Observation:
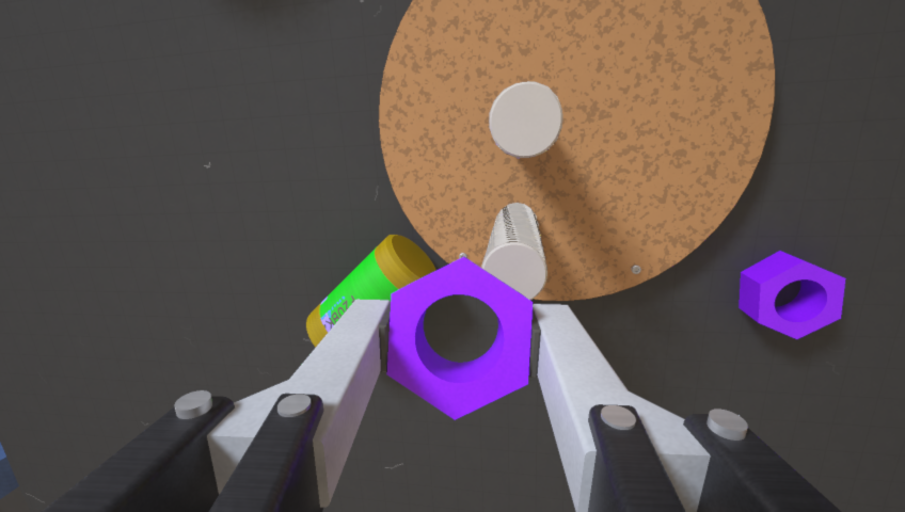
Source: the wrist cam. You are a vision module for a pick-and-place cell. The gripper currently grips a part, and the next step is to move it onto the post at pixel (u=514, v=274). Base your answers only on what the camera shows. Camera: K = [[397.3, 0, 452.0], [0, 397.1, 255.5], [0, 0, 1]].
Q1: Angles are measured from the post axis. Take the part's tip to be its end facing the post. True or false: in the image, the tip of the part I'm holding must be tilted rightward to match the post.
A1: True
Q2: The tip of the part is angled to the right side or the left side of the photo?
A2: It is angled to the left side.
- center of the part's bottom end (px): [460, 325]
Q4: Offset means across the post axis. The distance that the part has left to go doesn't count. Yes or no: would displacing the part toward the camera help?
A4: Yes
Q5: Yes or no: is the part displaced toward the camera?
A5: No
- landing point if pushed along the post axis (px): [467, 302]
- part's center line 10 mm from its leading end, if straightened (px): [454, 343]
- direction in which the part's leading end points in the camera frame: [0.04, -0.01, 1.00]
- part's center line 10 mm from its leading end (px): [459, 332]
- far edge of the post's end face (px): [508, 302]
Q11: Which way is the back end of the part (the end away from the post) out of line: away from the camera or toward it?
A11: Toward it
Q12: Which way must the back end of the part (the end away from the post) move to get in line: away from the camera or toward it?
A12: Away from the camera
